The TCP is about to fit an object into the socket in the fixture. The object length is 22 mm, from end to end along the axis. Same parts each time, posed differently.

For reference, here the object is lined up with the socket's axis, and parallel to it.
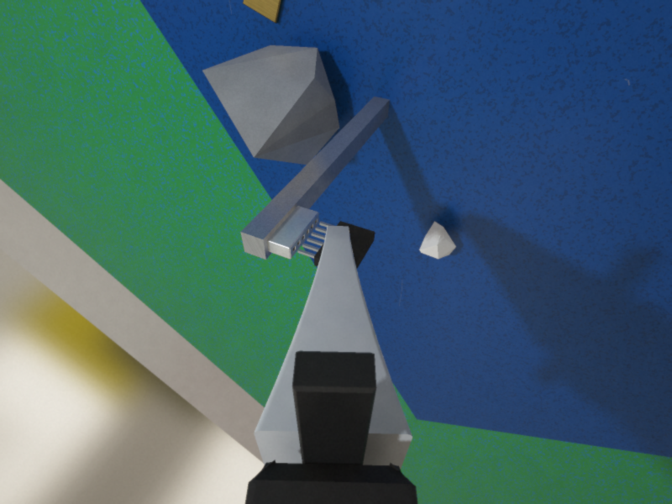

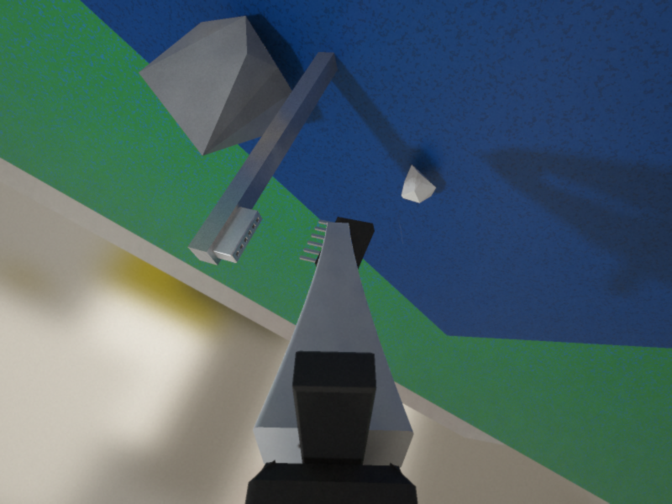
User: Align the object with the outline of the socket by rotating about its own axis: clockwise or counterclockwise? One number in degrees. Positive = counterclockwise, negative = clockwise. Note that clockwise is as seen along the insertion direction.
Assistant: 1
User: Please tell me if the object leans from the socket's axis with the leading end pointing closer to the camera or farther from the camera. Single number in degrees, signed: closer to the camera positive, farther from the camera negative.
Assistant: -1
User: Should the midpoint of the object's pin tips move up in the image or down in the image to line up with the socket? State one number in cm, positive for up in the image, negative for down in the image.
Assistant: -0.49
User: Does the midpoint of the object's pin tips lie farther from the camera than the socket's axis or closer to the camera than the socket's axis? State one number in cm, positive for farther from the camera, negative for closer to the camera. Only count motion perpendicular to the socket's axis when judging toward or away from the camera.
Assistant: -0.17
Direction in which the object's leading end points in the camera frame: [-0.90, -0.21, 0.38]

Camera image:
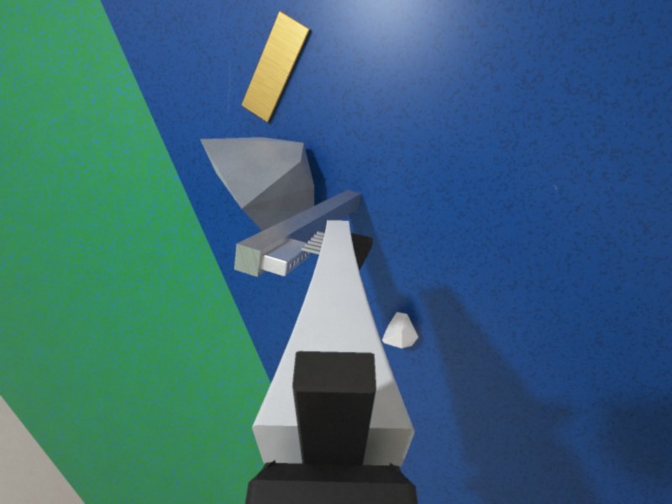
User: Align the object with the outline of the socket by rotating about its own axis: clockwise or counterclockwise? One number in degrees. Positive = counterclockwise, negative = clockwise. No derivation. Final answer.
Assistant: -4
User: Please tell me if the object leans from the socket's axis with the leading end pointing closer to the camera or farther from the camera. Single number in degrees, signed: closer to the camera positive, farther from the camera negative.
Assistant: 3
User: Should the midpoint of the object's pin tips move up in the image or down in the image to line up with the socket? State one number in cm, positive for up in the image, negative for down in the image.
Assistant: -0.82
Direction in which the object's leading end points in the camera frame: [-0.96, -0.22, 0.19]

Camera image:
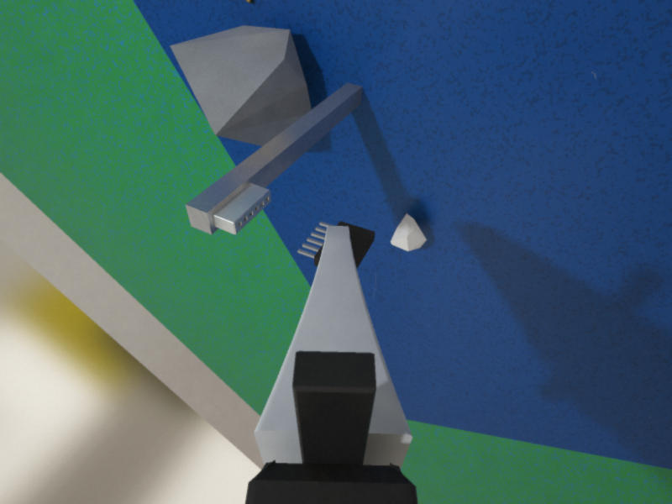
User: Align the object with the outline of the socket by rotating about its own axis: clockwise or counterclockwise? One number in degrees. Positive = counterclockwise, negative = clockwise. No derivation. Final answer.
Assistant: -1
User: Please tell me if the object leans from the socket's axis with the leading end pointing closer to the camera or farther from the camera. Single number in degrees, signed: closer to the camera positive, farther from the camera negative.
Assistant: 0
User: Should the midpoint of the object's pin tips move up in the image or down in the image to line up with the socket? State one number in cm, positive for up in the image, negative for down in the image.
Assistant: 0.12
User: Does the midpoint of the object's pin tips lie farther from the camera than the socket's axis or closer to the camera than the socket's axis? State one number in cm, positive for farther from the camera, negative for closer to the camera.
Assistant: 0.88
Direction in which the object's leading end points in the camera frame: [-0.90, -0.31, 0.30]

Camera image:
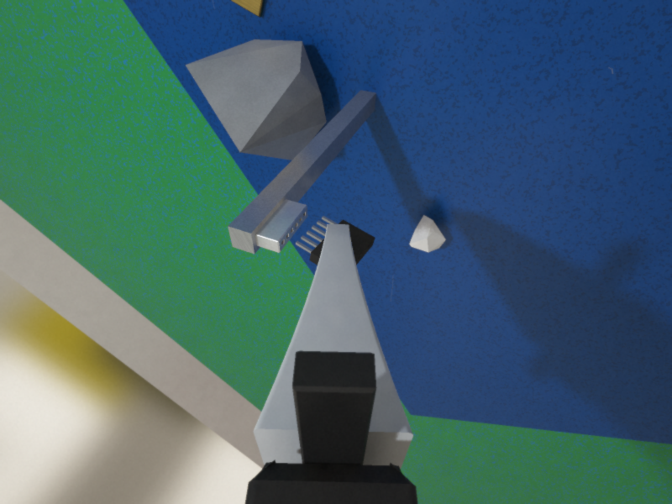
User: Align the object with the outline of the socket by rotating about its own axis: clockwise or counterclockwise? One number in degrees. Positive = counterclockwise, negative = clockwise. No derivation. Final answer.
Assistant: 0
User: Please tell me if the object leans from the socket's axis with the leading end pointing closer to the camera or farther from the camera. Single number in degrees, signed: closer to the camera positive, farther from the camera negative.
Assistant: 1
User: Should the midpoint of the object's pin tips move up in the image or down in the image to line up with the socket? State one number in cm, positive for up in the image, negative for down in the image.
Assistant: -0.13
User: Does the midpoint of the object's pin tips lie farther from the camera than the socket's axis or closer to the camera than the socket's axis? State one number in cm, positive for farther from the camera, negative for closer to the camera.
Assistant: 0.22
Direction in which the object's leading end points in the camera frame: [-0.84, -0.49, 0.24]

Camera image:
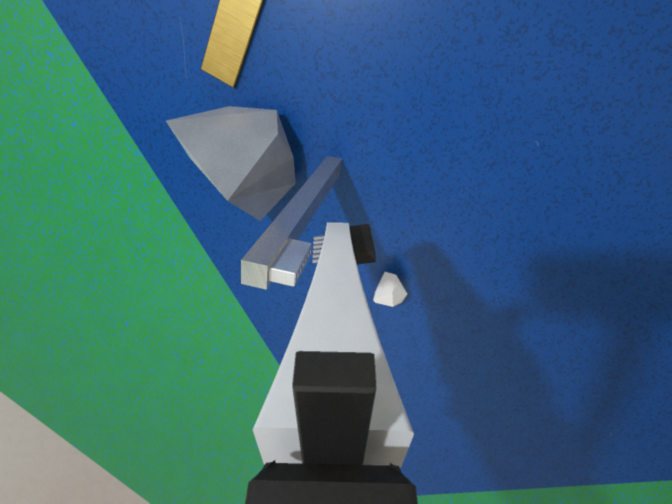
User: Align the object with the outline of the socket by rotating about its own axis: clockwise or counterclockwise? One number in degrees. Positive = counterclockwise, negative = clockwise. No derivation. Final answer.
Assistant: 0
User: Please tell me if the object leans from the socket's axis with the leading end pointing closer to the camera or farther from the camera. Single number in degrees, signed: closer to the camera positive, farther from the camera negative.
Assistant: 4
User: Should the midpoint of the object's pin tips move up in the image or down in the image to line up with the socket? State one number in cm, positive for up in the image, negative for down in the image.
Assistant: -0.61
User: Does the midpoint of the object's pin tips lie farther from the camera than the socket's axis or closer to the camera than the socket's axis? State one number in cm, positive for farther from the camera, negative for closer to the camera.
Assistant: -0.08
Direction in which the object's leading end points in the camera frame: [-0.99, 0.12, 0.04]

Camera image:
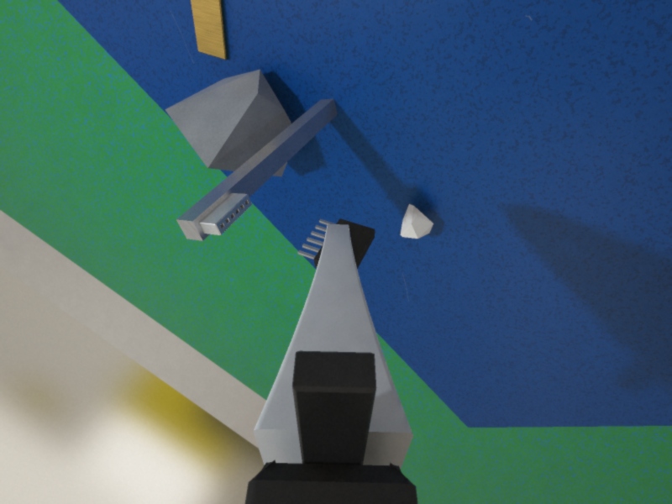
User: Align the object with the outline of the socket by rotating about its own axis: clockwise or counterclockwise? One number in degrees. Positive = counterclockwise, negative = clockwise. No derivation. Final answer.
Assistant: -6
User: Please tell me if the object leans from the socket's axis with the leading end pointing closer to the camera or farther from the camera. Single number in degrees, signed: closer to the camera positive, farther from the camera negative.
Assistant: 9
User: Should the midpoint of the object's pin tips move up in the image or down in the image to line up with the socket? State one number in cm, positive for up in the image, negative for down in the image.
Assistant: 0.59
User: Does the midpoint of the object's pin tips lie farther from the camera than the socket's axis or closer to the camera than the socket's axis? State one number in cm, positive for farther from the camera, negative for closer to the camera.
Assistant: -0.06
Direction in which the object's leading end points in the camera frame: [-0.90, -0.31, 0.30]

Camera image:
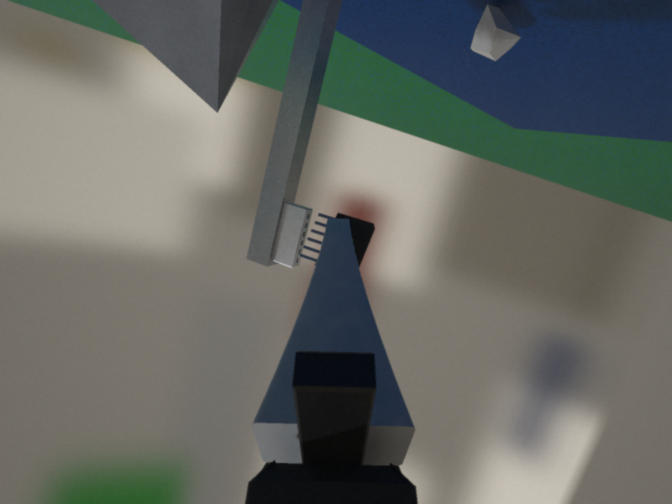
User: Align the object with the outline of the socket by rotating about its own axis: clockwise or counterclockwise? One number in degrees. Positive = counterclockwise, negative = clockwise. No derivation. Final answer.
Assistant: 27
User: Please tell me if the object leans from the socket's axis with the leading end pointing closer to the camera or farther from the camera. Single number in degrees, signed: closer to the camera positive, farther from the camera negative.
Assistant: 0
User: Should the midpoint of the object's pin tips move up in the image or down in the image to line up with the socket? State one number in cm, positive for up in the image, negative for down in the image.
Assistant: -0.22
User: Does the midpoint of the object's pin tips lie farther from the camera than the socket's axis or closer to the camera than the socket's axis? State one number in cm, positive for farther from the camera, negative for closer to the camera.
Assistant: -0.06
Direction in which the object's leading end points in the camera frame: [-0.90, -0.31, 0.30]
